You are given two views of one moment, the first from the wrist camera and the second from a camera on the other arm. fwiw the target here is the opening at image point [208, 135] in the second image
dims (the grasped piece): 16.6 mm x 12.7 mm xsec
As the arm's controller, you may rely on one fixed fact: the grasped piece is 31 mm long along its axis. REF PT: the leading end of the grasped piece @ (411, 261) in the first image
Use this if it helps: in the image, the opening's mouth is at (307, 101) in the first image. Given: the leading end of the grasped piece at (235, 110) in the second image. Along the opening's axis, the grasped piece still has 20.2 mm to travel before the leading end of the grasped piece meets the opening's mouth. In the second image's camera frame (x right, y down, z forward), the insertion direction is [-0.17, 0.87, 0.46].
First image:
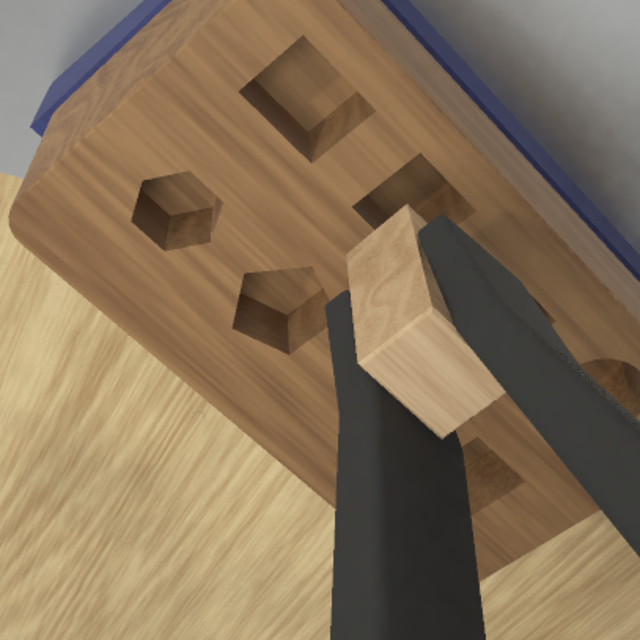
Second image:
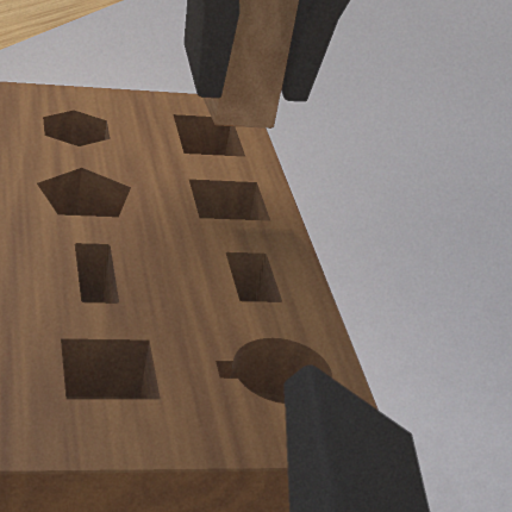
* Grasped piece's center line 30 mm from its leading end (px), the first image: (436, 373)
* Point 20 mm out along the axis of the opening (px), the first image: (313, 152)
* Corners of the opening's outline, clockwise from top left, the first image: (238, 91), (303, 34), (376, 110), (311, 163)
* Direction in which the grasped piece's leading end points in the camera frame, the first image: [0.07, -0.39, 0.92]
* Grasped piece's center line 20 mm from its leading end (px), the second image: (251, 22)
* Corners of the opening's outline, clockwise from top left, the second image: (173, 114), (231, 117), (245, 156), (183, 153)
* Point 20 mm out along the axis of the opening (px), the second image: (221, 59)
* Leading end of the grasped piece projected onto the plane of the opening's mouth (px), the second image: (220, 191)
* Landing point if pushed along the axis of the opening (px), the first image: (395, 201)

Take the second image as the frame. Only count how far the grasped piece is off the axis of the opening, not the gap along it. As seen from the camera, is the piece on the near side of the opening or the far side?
near

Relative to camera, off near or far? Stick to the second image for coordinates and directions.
Near

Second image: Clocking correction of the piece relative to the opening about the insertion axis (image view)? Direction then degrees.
CW 2 deg

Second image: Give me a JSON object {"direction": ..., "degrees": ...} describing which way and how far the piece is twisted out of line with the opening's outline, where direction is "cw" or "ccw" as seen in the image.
{"direction": "ccw", "degrees": 2}

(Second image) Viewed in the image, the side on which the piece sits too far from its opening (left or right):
Right

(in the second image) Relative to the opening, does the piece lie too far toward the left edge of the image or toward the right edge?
It lies too far toward the right edge.

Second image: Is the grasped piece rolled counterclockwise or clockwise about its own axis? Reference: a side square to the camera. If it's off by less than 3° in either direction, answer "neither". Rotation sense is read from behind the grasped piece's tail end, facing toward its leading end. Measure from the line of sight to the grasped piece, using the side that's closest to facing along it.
Counterclockwise

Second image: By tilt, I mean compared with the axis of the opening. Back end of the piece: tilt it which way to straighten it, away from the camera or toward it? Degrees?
Toward the camera, 3°

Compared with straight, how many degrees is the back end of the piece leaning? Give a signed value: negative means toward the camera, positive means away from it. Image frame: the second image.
+3°

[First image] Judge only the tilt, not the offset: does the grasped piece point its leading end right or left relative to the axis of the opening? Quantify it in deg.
Right, 1°
